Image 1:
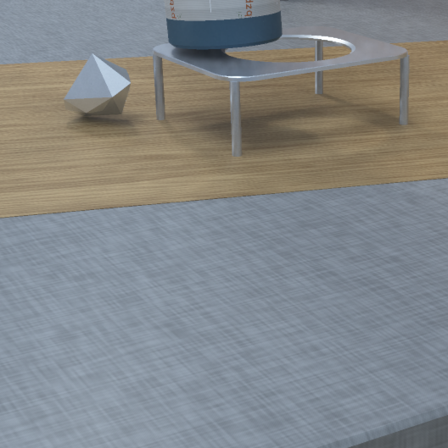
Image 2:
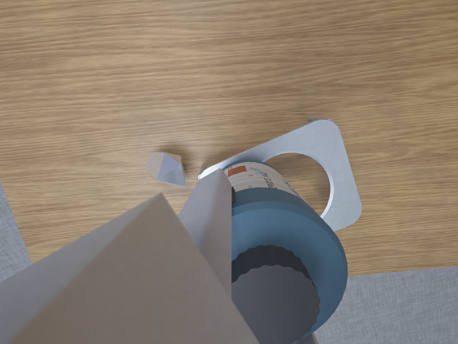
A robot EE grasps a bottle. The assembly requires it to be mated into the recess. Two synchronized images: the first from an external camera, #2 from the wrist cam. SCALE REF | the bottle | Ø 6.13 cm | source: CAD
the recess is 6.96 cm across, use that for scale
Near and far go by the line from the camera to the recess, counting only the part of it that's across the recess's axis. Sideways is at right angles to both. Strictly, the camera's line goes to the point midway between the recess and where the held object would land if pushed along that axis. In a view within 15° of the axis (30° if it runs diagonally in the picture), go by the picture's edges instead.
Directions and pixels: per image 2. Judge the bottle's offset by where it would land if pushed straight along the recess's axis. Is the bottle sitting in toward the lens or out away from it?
in
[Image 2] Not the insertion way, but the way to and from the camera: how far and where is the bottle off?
16 mm too close to the camera
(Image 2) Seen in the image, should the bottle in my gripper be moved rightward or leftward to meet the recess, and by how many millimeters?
Rightward, 30 mm
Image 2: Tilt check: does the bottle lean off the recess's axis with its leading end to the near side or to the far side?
Far side
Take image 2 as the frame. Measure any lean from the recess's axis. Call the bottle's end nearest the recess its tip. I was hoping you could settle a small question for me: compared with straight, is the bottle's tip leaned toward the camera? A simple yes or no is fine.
No
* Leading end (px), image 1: (226, 41)
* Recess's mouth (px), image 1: (288, 47)
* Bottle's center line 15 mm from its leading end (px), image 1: (223, 13)
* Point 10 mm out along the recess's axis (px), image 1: (288, 29)
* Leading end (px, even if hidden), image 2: (247, 197)
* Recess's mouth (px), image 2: (288, 195)
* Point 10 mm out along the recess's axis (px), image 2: (292, 200)
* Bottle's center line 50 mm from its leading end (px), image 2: (253, 224)
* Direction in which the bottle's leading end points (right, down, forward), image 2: [0.00, -0.21, 0.98]
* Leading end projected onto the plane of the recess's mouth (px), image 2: (247, 195)
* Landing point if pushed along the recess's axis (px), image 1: (226, 49)
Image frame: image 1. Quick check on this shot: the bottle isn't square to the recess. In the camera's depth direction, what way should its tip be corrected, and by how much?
Away from the camera, 4°
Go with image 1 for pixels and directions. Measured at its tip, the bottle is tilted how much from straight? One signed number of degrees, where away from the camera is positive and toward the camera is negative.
-4°
